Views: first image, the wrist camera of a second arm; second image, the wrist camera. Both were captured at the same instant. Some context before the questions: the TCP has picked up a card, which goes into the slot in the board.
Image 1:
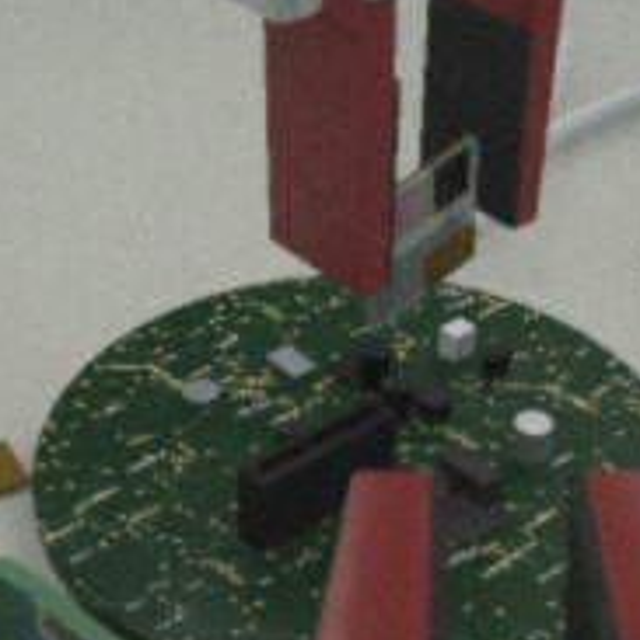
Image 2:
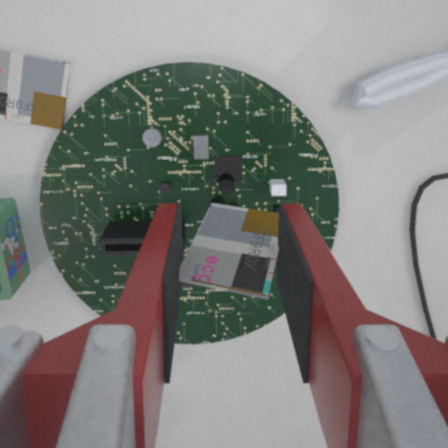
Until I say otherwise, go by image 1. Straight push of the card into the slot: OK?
Not yet. Swing the card's back end 3.2° right and 21.2° away from the camera, pivoting on its leading end. Shift the card 15 mm left and 35 mm towards the camera. Then push it straight in.
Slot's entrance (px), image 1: (319, 437)
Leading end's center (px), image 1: (420, 291)
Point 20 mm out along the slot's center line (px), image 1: (322, 332)
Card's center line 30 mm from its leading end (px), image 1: (418, 182)
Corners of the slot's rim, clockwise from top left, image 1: (252, 466), (371, 403), (382, 410), (263, 474)
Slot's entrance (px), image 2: (141, 247)
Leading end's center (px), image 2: (248, 210)
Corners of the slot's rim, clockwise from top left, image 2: (104, 244), (177, 242), (178, 250), (105, 251)
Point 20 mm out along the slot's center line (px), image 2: (130, 281)
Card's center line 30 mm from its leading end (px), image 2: (223, 281)
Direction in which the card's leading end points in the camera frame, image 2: [0.29, -0.40, 0.87]
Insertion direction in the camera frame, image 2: [0.00, -0.19, 0.98]
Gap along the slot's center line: 5 mm
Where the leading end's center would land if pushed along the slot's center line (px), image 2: (246, 204)
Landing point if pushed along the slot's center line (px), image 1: (418, 316)
